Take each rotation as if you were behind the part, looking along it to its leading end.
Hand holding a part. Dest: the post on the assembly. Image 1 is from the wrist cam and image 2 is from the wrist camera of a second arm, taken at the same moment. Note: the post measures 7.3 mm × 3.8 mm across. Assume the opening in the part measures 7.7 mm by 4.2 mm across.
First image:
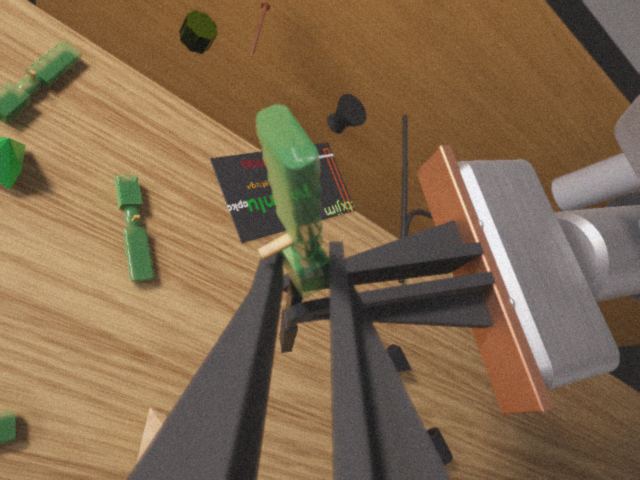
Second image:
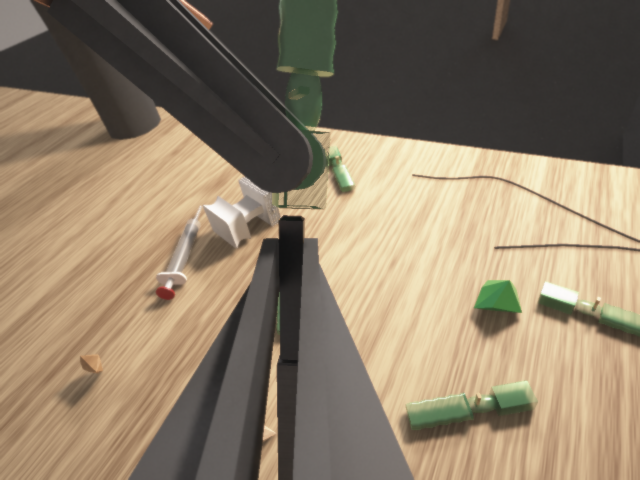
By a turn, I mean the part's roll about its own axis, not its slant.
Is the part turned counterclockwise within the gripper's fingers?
Yes

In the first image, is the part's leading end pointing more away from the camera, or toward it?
Away

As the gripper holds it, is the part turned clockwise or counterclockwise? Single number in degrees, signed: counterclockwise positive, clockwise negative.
30
